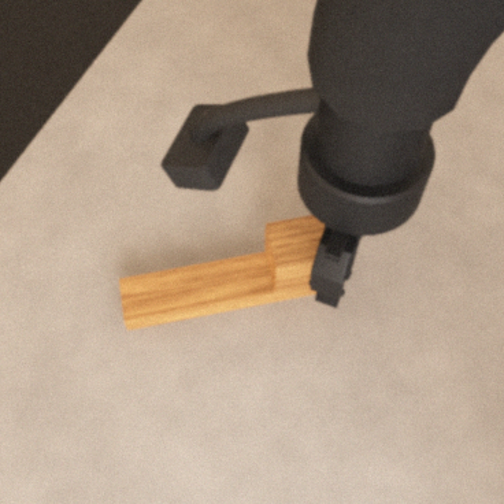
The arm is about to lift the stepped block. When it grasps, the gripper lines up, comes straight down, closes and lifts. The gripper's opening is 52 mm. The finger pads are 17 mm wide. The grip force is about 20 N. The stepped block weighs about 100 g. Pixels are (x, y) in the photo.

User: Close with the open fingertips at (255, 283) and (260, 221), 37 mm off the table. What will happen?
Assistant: It slips out as the fingers close.
